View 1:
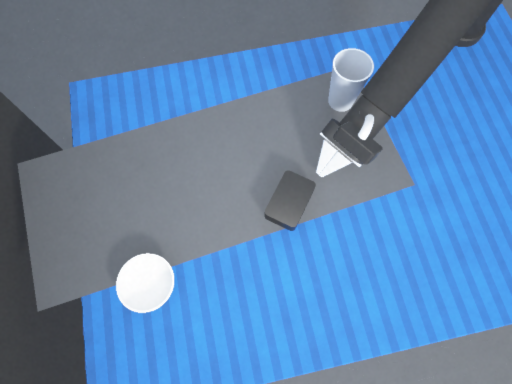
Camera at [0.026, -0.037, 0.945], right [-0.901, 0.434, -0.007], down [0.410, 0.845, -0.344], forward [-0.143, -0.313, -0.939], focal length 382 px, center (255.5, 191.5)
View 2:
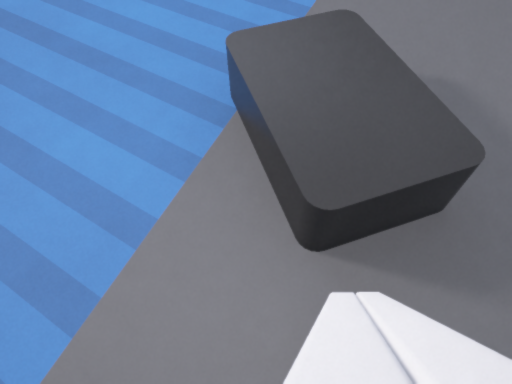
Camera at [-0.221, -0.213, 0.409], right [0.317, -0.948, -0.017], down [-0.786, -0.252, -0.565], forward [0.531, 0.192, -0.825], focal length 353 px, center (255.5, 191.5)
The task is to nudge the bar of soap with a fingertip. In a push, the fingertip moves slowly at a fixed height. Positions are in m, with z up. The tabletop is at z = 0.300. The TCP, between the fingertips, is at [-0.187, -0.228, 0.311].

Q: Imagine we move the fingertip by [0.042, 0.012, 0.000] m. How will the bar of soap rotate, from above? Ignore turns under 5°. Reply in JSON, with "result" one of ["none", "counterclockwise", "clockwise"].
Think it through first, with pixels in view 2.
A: The push goes from [352, 312] to [339, 182].
In view 2, it goes mostly up.
The center of mass is at [331, 115].
The push's line passes through the center of mass.
Pushing up, through the center of mass, slides it with almost no turn.
Answer: {"result": "none"}

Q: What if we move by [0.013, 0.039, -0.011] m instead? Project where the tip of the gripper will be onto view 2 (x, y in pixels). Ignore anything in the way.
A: [237, 246]
